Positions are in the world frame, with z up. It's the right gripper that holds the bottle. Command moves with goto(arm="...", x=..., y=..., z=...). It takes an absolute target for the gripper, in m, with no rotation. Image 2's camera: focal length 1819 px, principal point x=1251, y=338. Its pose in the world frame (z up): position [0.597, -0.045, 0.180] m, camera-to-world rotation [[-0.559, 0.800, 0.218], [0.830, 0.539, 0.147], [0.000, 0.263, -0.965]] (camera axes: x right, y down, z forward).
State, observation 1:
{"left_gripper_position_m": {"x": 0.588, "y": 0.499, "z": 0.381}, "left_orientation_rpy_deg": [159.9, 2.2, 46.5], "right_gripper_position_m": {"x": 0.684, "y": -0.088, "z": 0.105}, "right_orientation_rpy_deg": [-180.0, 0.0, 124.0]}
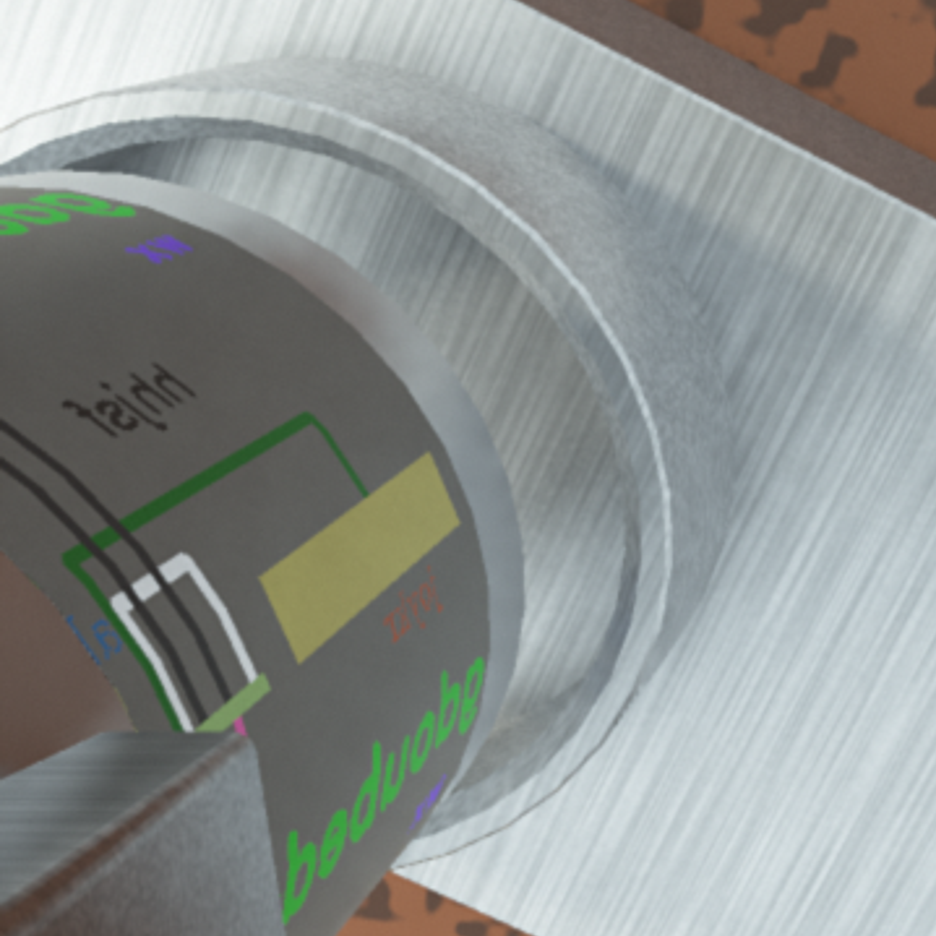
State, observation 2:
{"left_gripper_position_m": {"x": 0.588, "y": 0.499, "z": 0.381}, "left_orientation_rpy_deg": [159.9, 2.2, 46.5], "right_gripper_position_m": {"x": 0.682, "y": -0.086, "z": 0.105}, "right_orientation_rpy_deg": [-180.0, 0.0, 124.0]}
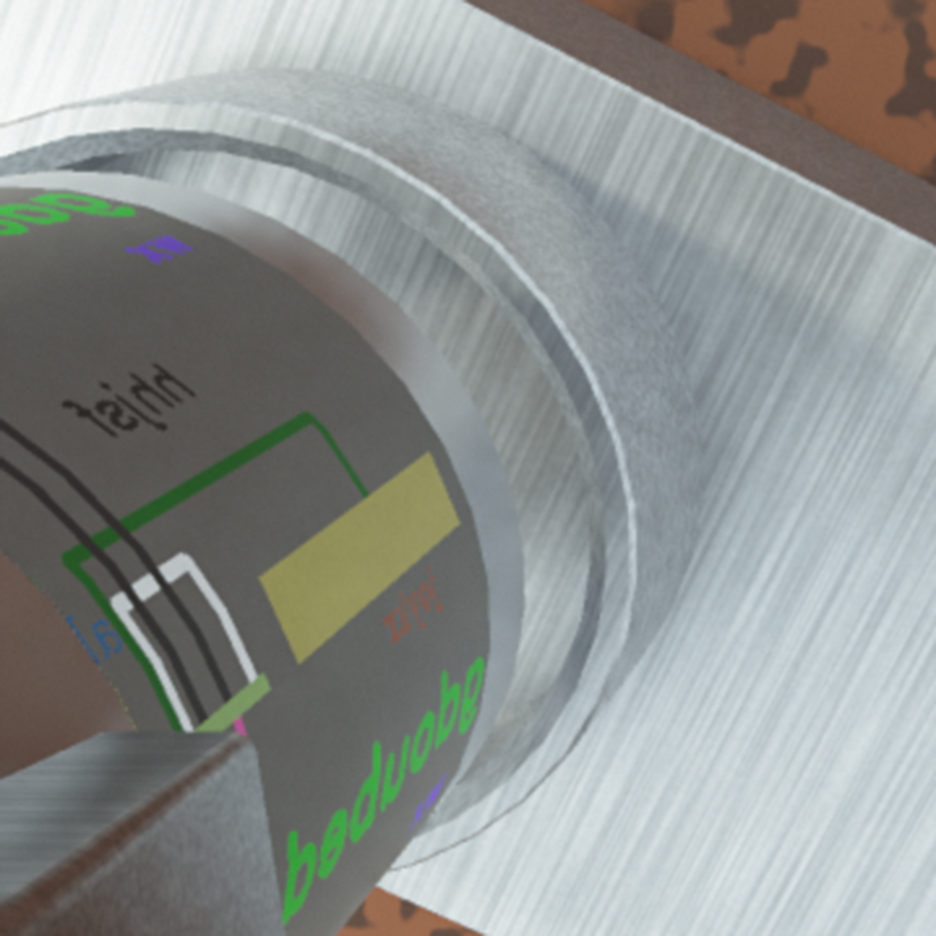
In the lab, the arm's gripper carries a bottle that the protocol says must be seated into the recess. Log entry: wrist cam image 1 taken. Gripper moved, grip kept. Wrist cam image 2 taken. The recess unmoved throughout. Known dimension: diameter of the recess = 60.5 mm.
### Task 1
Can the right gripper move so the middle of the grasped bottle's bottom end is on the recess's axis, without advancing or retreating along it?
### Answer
goto(arm="right", x=0.684, y=-0.086, z=0.105)
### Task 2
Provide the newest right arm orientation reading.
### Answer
[-180.0, 0.0, 124.0]
